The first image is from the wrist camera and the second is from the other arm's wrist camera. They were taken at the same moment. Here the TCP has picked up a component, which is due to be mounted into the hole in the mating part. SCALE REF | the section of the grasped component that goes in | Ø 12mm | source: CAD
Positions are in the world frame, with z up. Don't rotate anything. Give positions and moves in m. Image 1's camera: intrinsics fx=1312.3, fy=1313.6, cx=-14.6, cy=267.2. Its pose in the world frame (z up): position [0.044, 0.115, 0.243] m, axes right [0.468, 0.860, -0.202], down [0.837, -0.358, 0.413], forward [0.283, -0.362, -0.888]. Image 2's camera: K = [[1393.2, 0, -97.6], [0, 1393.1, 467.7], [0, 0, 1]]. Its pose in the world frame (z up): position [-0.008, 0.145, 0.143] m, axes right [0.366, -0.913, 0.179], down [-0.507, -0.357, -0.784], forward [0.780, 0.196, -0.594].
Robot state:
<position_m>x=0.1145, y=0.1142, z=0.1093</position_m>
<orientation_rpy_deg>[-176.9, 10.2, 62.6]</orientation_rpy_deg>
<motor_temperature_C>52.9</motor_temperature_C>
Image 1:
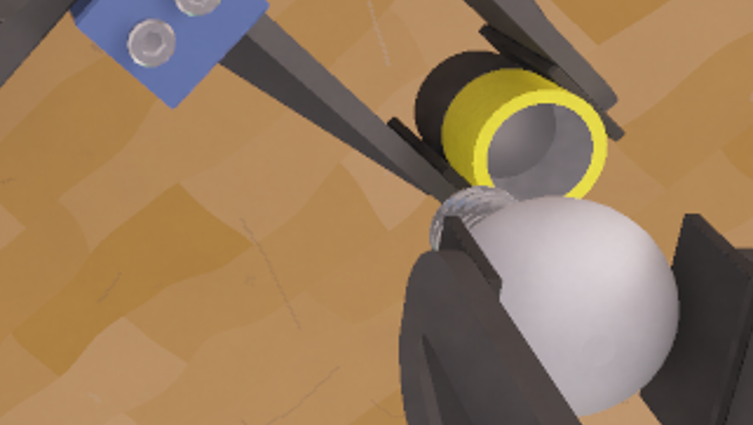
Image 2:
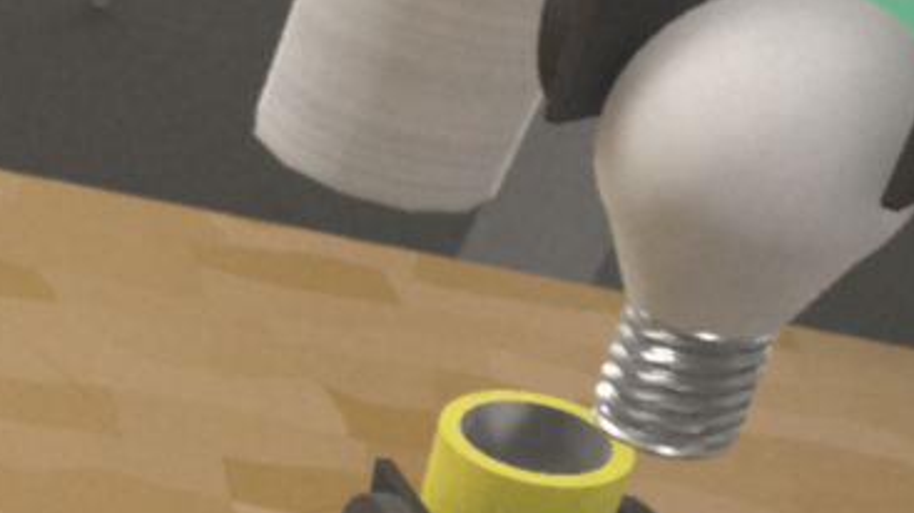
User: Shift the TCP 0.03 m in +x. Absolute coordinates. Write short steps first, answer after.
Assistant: Now at x=0.1145, y=0.1142, z=0.1093
Move by x=0.0300, y=0.0000, z=0.0000
x: 0.1145 + 0.0300 = 0.1445
y: 0.1142 + 0.0000 = 0.1142
z: 0.1093 + 0.0000 = 0.1093
So: x=0.1445, y=0.1142, z=0.1093

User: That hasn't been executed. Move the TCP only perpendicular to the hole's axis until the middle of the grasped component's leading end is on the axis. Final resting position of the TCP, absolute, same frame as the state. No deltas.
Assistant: x=0.1090, y=0.1244, z=0.1073
